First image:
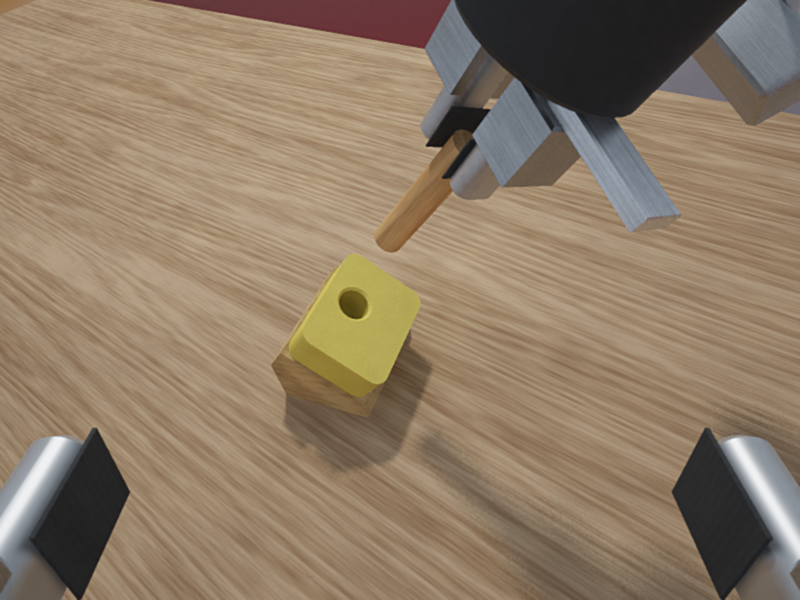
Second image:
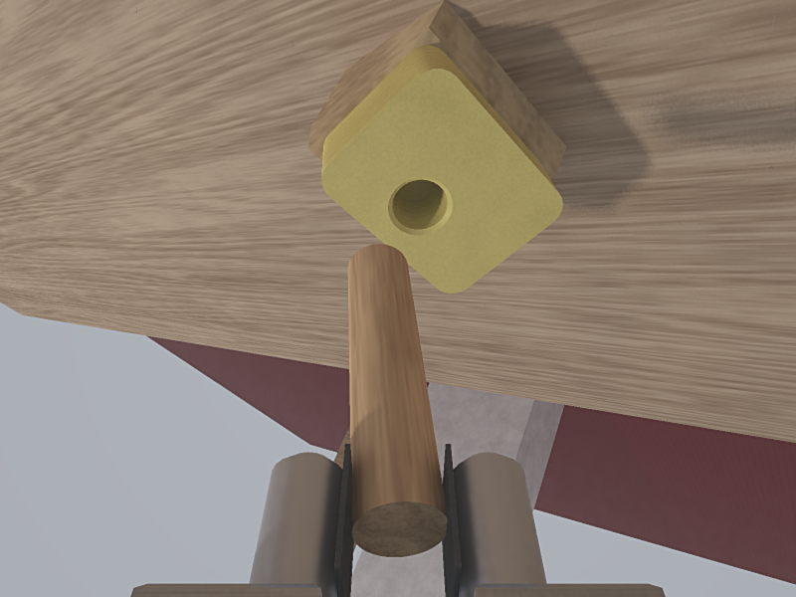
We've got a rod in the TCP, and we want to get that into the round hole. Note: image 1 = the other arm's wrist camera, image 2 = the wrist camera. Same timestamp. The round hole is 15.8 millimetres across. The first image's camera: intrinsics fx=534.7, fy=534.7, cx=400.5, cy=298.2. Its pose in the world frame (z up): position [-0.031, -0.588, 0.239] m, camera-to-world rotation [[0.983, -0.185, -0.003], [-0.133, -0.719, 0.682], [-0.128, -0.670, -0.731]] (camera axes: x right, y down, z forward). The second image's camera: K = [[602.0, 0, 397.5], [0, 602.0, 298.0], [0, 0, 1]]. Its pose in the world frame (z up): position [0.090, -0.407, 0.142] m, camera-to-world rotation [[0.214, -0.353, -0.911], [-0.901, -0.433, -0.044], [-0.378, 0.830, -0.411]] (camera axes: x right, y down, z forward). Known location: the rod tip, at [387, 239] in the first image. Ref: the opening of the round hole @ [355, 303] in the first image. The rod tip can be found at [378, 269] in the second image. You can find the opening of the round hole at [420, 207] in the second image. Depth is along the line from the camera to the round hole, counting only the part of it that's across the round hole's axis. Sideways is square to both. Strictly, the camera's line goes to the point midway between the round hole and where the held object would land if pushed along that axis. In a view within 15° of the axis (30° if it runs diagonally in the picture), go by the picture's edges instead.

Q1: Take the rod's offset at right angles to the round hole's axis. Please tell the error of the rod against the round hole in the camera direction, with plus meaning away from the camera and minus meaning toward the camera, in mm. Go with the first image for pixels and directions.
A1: +11.8 mm
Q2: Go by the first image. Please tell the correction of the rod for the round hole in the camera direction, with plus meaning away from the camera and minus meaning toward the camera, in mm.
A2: -11.8 mm
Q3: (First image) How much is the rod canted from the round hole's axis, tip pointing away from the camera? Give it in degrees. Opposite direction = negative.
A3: 0
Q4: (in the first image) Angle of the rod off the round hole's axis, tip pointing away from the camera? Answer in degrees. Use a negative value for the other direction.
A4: 0
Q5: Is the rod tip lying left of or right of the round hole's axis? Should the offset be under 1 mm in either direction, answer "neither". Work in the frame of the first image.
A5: left
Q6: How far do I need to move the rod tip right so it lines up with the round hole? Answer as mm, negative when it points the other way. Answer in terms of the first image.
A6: 8.6
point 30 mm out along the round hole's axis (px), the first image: [381, 275]
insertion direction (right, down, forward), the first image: [-0.46, 0.42, 0.78]
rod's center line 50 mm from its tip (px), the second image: [393, 445]
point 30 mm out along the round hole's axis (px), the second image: [433, 266]
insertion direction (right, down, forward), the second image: [-0.07, -0.60, 0.80]
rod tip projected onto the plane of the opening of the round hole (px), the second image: [371, 192]
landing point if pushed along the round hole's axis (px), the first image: [355, 277]
